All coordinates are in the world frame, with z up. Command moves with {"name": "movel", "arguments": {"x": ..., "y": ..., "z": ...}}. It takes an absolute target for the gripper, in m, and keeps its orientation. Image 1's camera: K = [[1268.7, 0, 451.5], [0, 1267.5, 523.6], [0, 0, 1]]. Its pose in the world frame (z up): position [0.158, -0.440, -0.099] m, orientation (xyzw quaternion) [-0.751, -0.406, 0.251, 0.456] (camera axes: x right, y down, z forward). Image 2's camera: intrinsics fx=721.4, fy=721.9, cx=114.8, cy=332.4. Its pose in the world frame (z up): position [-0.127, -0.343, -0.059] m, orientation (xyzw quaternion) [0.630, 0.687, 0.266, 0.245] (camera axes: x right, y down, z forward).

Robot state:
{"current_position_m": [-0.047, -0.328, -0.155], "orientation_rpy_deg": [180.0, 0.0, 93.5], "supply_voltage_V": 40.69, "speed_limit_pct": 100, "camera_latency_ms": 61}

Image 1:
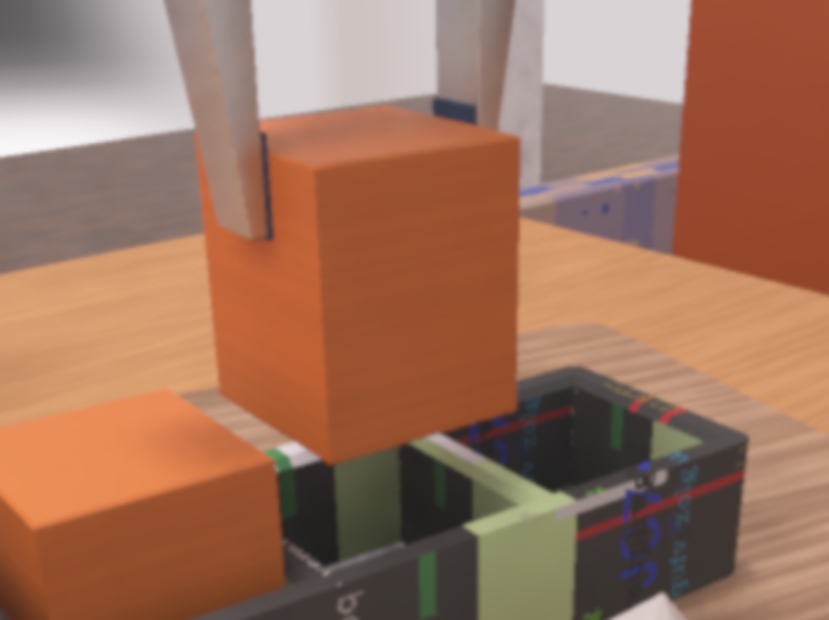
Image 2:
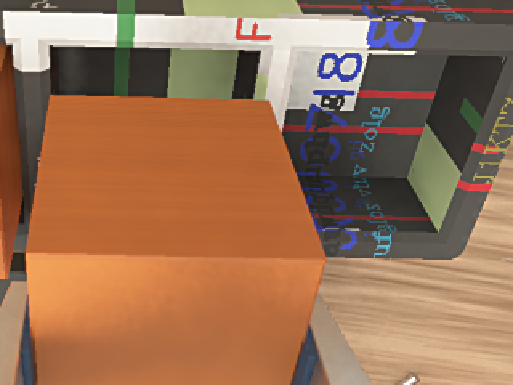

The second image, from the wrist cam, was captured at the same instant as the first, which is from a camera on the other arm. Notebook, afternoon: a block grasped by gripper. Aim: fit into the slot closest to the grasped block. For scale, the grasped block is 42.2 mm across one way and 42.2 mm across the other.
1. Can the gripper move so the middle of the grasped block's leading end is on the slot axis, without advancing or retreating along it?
{"name": "movel", "arguments": {"x": -0.047, "y": -0.328, "z": -0.155}}
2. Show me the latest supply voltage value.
40.69 V
